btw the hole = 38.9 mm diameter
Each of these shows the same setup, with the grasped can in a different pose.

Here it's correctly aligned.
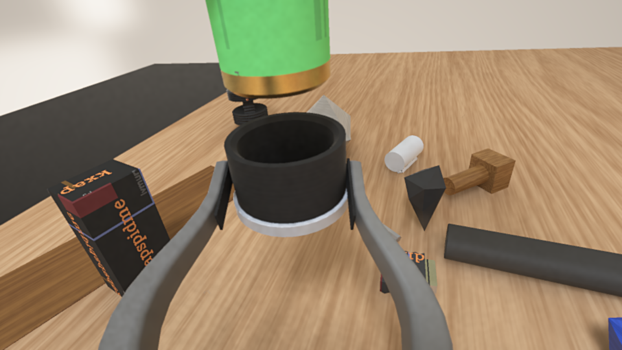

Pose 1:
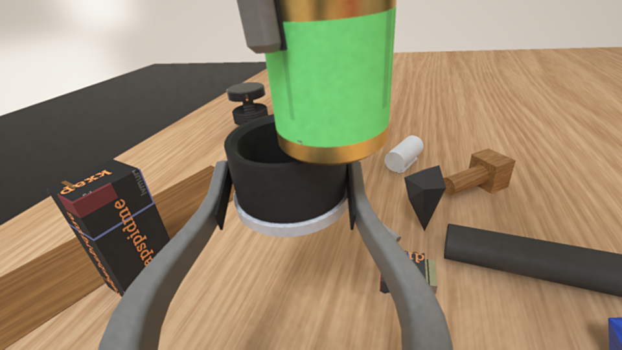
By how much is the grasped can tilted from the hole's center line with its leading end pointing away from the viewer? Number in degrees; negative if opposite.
1

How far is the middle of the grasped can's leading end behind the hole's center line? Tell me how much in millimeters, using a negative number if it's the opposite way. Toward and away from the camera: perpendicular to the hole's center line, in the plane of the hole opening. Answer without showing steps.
-14.6
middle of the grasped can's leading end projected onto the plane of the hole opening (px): [333, 149]

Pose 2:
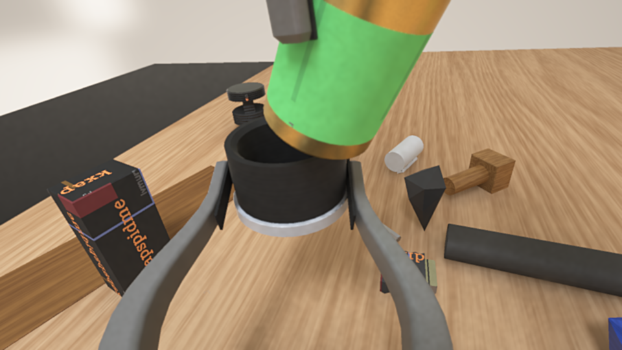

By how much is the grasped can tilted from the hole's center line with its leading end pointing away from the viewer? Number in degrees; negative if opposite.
13

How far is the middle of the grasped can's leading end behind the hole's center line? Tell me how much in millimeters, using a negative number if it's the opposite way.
-14.6
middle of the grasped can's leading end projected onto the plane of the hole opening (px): [318, 150]

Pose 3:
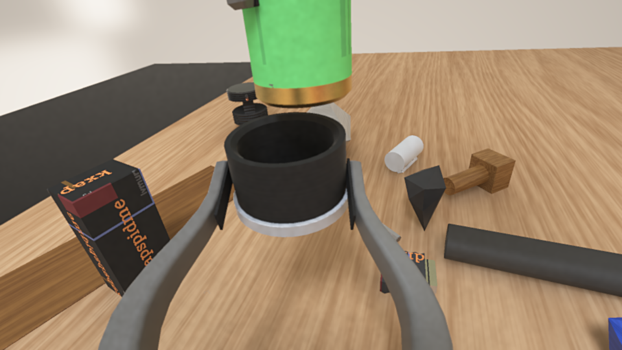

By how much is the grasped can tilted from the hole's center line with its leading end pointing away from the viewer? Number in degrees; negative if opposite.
-4

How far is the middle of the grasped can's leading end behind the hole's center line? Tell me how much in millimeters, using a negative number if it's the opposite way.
8.7
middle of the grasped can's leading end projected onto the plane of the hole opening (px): [306, 124]

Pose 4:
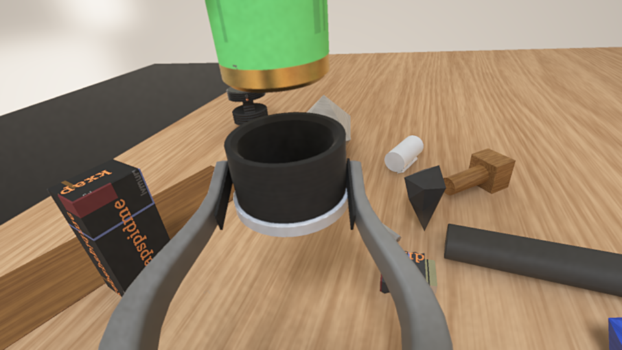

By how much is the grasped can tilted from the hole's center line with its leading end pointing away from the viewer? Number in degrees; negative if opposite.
0

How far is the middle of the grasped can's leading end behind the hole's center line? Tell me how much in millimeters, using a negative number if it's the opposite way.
0.3
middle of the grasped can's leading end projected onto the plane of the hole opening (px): [284, 135]

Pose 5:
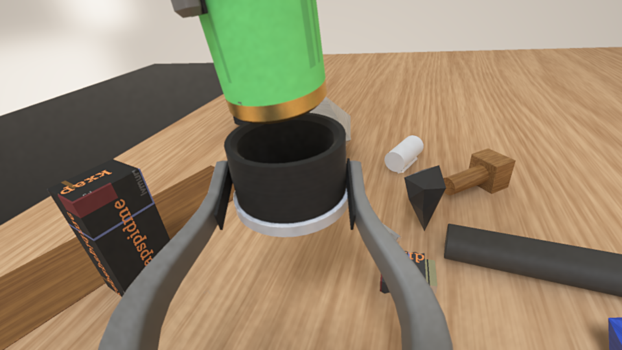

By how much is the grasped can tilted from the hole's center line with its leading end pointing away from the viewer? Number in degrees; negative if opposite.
3

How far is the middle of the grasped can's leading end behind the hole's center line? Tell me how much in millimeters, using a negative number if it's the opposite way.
3.9
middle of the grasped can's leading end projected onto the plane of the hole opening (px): [282, 131]

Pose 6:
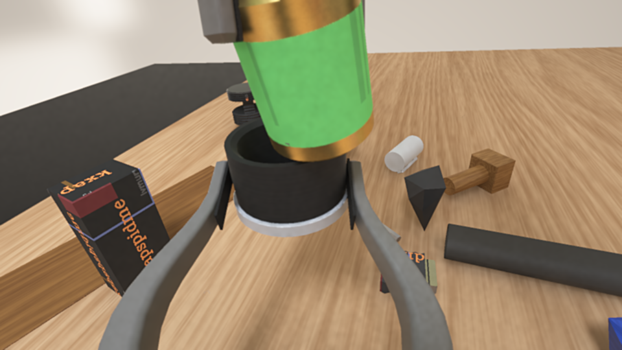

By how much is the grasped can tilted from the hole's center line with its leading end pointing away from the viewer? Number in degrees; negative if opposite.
9

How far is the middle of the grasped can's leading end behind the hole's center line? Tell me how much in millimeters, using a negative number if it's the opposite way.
-8.6
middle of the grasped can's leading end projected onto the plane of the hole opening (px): [322, 142]

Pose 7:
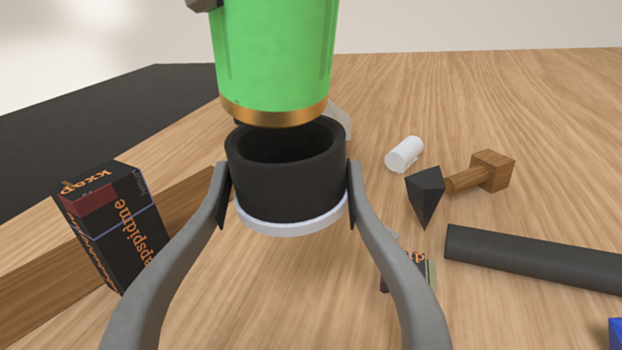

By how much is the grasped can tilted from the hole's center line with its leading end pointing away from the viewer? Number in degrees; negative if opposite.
10

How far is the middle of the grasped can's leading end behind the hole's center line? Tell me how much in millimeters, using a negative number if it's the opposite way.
-3.1
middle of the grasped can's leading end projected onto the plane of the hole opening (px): [280, 139]
